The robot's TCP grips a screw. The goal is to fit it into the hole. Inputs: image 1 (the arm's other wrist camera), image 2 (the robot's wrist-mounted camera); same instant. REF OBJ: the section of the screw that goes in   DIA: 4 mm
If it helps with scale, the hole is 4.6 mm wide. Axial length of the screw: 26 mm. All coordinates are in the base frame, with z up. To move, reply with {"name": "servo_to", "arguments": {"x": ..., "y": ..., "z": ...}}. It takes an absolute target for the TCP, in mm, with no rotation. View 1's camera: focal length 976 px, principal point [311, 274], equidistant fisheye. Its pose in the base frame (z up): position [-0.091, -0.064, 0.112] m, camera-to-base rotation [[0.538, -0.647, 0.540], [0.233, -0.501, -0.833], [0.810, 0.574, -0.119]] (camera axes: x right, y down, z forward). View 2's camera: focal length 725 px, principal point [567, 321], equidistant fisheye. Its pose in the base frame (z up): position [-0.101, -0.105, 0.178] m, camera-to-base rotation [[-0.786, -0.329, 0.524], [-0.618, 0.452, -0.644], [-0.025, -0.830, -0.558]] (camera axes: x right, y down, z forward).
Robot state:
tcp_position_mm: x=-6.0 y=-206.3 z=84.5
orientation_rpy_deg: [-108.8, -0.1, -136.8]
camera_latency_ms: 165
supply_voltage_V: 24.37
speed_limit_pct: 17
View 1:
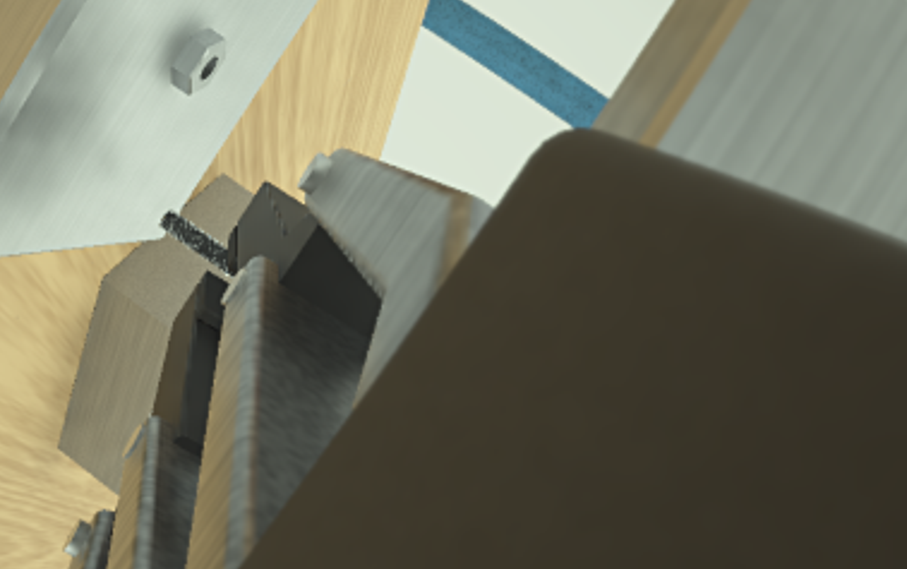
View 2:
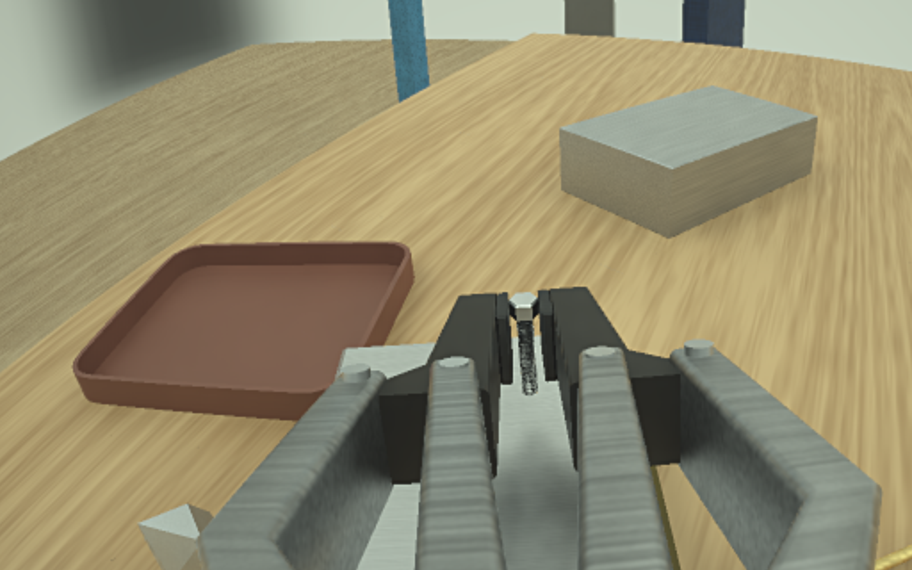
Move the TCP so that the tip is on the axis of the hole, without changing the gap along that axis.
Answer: {"name": "servo_to", "arguments": {"x": 5.7, "y": -180.7, "z": 84.5}}
